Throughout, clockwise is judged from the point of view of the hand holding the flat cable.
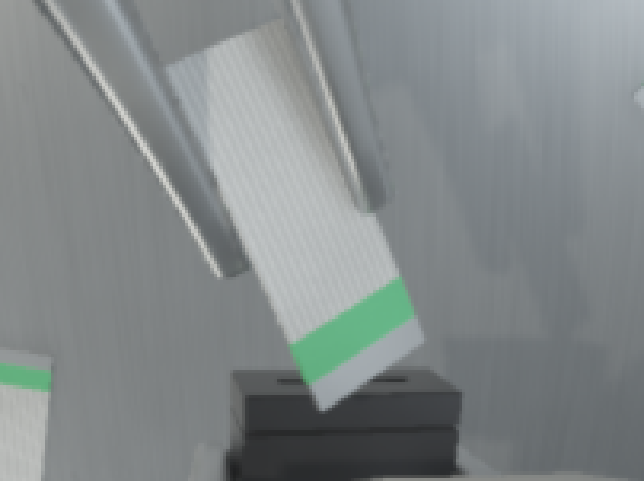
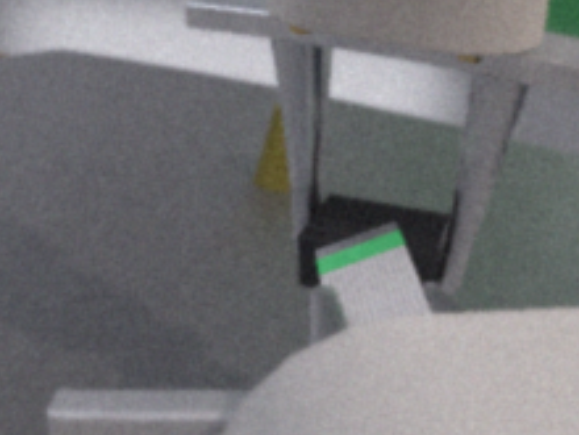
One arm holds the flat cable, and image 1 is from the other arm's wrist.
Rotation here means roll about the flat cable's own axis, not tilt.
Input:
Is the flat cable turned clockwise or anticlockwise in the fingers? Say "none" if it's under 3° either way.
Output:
Anticlockwise
